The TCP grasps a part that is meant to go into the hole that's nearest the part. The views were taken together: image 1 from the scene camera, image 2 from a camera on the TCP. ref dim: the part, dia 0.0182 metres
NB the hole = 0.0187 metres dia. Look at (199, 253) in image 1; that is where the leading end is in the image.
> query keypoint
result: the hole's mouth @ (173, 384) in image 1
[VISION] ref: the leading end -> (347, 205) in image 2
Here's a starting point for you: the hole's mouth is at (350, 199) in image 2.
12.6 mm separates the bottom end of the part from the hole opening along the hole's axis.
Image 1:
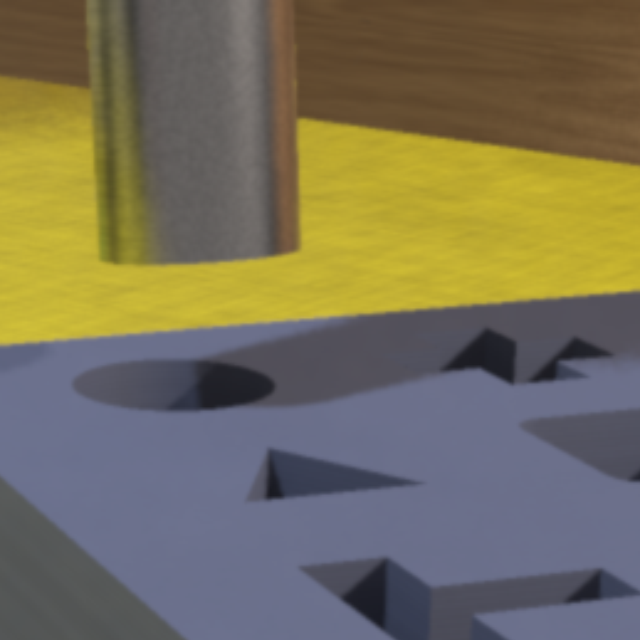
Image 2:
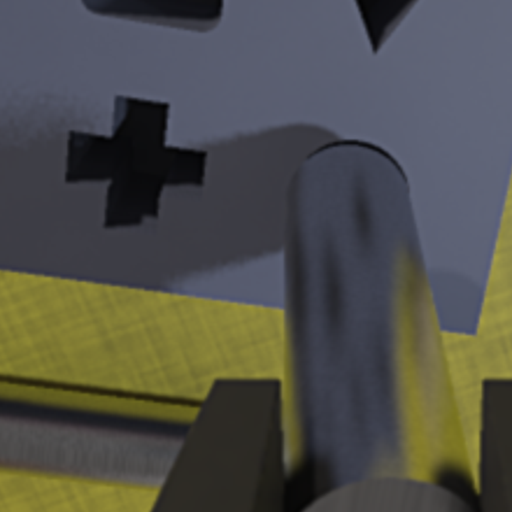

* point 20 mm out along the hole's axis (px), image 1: (177, 169)
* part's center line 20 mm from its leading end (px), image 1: (190, 28)
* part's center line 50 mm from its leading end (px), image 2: (366, 381)
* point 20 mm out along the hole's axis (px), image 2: (358, 235)
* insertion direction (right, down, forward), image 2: [-0.08, -0.40, 0.91]
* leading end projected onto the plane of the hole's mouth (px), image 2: (343, 184)
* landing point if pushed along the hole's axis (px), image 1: (196, 388)
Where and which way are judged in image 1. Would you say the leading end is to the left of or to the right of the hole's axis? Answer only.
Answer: right
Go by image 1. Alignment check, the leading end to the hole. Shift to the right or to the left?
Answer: left
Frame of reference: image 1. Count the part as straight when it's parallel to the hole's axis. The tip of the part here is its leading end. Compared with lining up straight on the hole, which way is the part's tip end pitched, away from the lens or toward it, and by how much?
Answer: Toward the lens, 7°
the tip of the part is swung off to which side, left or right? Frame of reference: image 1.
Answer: right
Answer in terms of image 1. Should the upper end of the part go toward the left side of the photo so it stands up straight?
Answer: No
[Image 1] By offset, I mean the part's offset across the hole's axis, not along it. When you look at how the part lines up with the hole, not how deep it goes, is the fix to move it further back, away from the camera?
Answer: Yes
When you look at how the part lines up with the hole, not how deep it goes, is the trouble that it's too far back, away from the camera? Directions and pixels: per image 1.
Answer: No
